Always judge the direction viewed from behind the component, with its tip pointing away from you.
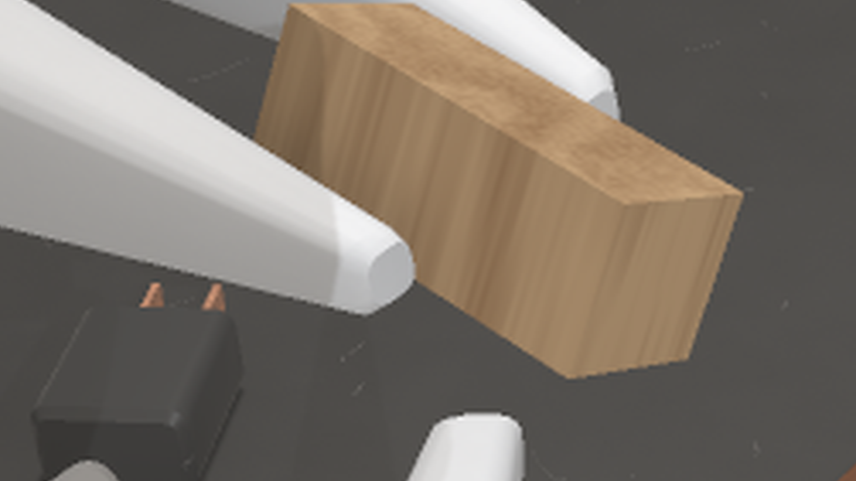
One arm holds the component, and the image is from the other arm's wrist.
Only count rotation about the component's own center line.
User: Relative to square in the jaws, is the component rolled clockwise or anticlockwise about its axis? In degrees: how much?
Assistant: anticlockwise, 31 deg
